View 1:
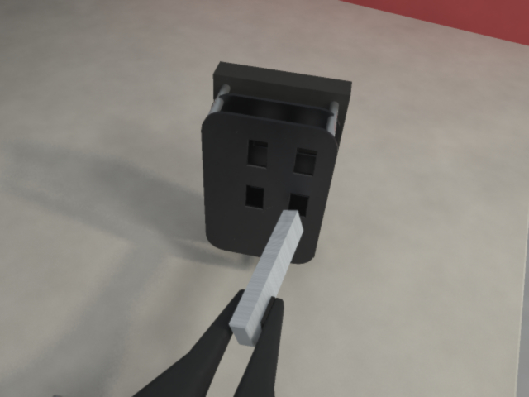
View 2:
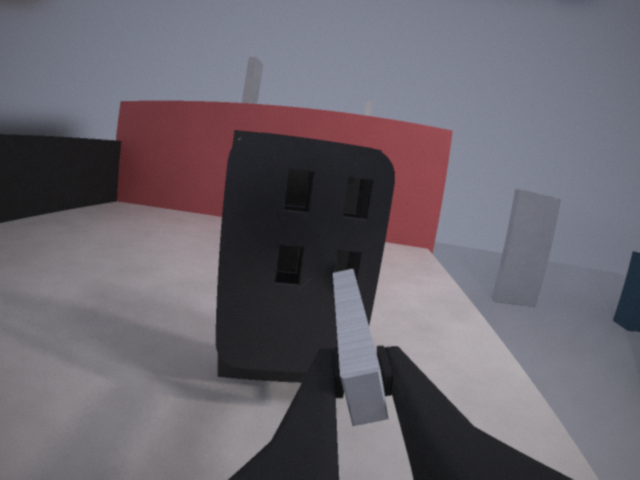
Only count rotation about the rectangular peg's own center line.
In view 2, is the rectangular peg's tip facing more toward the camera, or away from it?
Away
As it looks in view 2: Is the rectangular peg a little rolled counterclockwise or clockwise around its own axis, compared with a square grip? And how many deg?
11° counterclockwise
